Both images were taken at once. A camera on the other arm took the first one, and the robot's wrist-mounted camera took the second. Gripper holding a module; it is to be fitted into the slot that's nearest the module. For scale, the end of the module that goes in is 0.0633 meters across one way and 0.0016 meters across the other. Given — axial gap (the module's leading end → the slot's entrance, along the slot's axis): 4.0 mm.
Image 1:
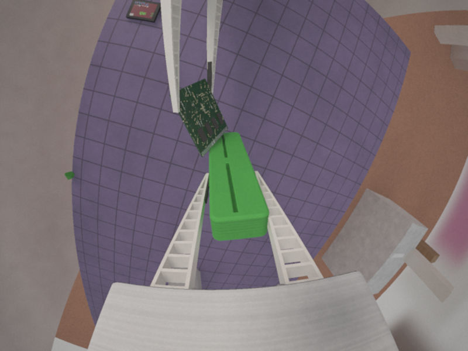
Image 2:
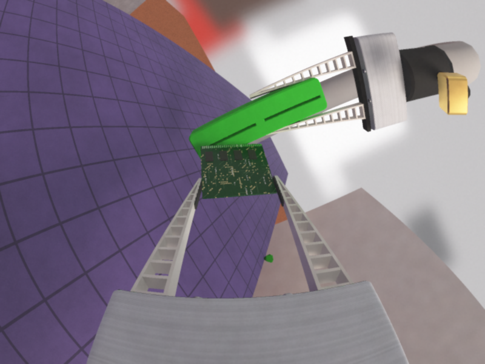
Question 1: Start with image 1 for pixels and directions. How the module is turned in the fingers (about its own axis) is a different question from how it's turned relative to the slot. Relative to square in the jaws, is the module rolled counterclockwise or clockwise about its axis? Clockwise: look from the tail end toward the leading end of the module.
Clockwise
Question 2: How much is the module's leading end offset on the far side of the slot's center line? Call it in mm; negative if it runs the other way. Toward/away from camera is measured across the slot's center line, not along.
-0.9
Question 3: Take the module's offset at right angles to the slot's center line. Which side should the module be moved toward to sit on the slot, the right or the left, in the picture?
right
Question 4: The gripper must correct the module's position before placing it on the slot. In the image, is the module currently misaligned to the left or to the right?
To the left
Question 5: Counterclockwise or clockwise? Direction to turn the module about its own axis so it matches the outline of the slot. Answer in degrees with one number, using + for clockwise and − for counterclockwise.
-28.2
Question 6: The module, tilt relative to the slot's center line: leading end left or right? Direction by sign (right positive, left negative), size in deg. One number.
21.2
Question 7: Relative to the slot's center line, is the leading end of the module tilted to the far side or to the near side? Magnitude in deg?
Near side, 3.5°
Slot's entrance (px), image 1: (224, 144)
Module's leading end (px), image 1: (216, 141)
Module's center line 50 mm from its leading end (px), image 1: (195, 97)
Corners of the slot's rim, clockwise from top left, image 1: (221, 133), (223, 133), (227, 157), (224, 157)
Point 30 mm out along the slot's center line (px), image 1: (222, 116)
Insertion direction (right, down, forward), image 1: [0.03, 0.85, 0.52]
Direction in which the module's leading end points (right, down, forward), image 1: [0.39, 0.80, 0.46]
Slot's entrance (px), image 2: (227, 137)
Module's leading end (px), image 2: (231, 145)
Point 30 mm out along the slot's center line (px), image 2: (227, 148)
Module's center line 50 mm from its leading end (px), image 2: (238, 182)
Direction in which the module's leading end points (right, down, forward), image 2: [-0.15, -0.77, 0.62]
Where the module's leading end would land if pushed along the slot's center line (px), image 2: (231, 143)
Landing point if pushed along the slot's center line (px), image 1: (216, 144)
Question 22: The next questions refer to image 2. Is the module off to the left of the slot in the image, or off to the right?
It's off to the right.
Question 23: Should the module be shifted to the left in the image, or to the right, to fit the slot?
It should be shifted to the left.
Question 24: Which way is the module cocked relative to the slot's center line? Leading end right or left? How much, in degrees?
Left, 5.9°
